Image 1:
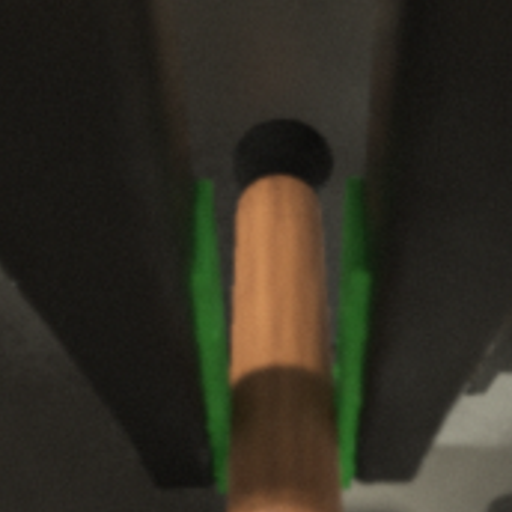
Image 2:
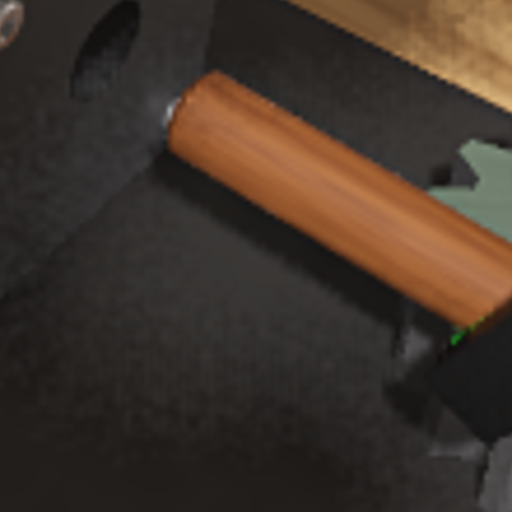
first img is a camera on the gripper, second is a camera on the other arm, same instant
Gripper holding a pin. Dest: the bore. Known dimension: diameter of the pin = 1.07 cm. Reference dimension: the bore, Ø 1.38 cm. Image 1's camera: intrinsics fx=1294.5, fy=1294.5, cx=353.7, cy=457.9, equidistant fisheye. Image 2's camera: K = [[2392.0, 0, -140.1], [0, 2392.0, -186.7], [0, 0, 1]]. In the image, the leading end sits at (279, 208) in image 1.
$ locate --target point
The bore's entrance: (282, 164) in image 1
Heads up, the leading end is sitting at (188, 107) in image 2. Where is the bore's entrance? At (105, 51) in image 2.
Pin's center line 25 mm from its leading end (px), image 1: (280, 313)
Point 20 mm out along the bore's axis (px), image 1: (283, 235)
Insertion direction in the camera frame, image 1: [-0.06, -0.63, 0.78]
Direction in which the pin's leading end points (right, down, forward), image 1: [-0.06, -0.63, 0.78]
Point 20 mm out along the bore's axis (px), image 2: (248, 136)
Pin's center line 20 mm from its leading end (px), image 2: (337, 197)
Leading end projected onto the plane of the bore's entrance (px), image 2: (102, 56)
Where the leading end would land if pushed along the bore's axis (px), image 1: (278, 167)
